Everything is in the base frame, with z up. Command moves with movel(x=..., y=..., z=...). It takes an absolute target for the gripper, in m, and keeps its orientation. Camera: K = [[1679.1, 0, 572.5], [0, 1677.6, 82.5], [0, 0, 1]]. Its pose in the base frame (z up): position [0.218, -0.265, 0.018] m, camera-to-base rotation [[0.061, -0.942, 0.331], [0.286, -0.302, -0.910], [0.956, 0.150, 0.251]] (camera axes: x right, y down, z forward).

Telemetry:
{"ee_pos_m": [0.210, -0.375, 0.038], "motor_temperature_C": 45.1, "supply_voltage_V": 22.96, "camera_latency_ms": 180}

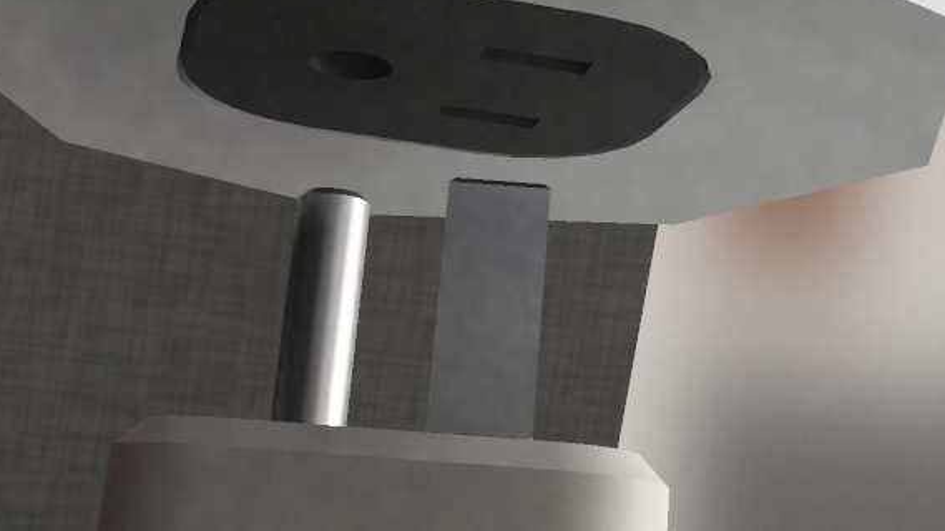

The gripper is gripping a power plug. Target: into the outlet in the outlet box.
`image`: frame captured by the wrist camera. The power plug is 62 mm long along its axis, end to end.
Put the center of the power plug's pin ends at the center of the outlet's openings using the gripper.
movel(x=0.218, y=-0.374, z=0.038)
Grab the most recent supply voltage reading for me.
22.96 V
